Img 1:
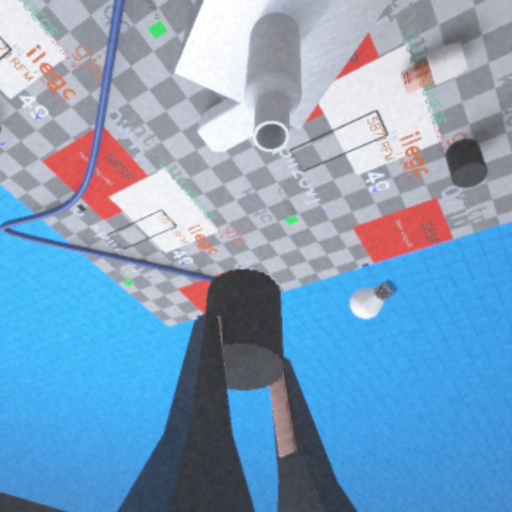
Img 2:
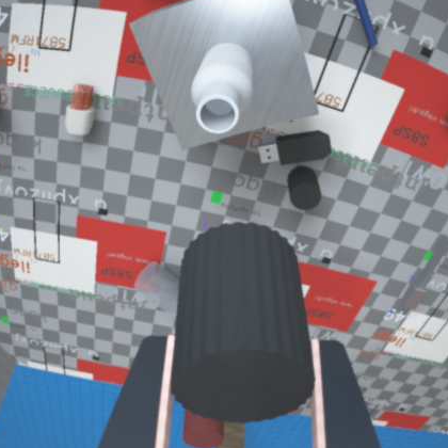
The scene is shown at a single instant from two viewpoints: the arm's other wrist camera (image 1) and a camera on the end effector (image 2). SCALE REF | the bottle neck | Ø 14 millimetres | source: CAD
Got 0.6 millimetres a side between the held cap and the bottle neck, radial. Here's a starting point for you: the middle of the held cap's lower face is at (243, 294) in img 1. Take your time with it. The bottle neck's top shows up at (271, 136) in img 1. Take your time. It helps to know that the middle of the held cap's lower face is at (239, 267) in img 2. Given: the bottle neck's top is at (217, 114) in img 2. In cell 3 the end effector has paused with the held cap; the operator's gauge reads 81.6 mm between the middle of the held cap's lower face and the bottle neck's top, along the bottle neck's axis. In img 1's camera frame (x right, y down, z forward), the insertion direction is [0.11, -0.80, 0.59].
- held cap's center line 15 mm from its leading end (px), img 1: (242, 336)
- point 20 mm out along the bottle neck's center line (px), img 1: (270, 170)
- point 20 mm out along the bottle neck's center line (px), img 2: (213, 136)
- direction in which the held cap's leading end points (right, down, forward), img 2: [-0.03, -0.80, 0.60]
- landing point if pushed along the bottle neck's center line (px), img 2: (244, 115)
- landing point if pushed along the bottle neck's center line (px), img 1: (255, 122)
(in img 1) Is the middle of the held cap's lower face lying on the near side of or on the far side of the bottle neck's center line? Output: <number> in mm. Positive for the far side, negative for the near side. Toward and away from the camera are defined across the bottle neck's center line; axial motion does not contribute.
-6.1
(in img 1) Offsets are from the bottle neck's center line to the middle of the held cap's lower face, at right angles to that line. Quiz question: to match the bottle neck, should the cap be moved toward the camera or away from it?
Away from it
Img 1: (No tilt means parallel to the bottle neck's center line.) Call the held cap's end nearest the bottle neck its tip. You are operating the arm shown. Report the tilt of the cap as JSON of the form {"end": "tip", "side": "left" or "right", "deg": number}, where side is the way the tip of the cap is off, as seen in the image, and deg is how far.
{"end": "tip", "side": "left", "deg": 2}
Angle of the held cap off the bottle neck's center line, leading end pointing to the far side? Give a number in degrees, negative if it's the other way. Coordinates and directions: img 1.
5
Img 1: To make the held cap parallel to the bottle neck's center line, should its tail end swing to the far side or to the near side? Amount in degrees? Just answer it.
5° to the far side
